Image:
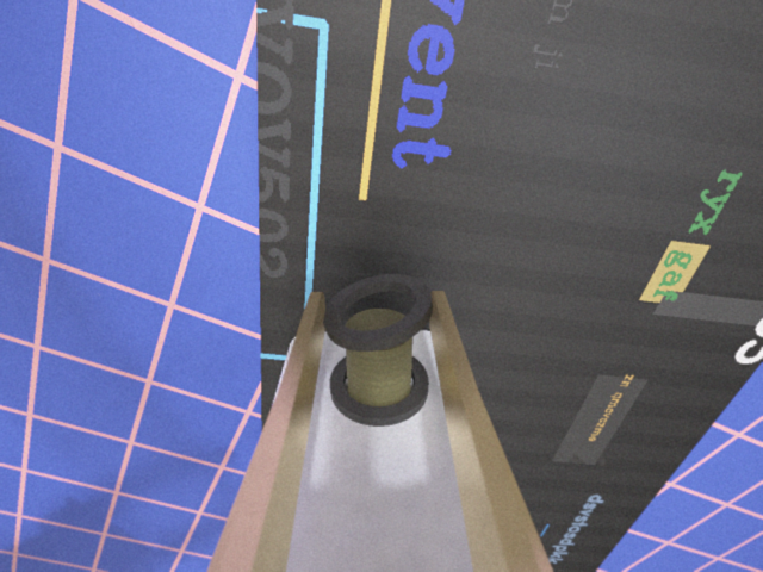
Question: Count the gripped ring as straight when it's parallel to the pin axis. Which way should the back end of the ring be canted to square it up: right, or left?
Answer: It should be canted right.
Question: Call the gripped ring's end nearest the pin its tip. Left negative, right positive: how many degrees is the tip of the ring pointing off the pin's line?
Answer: 13°
